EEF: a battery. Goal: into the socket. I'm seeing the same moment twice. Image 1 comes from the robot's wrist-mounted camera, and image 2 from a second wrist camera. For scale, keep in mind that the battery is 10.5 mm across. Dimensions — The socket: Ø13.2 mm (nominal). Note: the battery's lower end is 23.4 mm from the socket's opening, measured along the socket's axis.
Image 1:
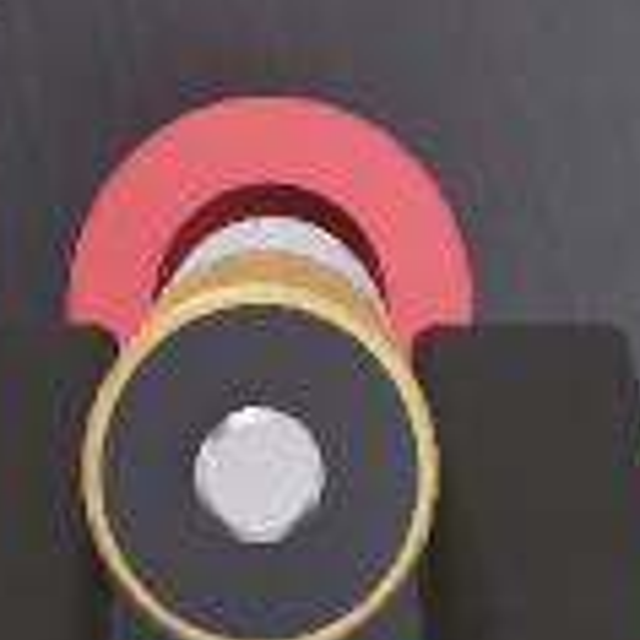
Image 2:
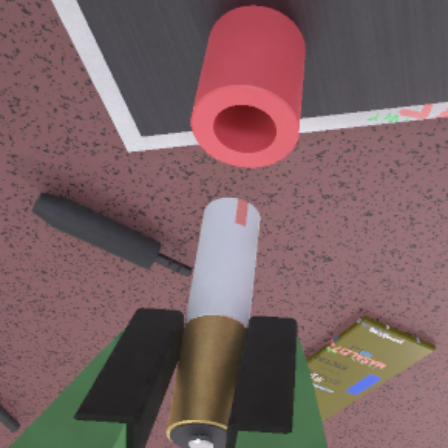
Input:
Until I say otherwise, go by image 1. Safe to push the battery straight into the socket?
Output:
Yes. It's lined up and straight, so push it straight in.
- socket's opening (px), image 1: (270, 304)
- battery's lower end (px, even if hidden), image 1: (271, 334)
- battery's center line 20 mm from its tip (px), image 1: (267, 381)
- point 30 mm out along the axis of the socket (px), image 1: (271, 359)
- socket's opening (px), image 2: (244, 129)
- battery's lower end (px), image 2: (232, 215)
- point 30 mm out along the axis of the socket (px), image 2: (228, 240)
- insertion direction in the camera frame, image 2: [0.04, -0.76, 0.65]
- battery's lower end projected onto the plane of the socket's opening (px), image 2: (244, 131)
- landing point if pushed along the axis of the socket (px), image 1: (270, 295)
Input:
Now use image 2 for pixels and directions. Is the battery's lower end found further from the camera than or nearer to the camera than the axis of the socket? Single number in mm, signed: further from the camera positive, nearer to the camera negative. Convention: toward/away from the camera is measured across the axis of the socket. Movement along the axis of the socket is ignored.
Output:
0
